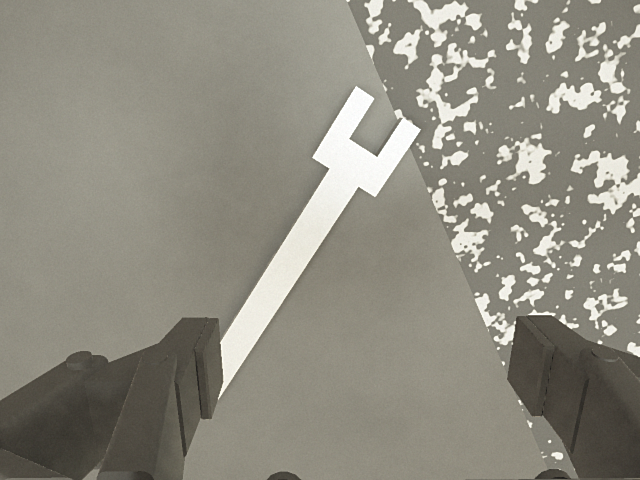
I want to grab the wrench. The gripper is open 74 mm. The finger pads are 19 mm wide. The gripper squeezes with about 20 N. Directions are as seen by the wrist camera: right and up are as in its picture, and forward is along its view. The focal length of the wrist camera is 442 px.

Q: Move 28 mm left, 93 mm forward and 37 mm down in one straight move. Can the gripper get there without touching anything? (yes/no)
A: yes
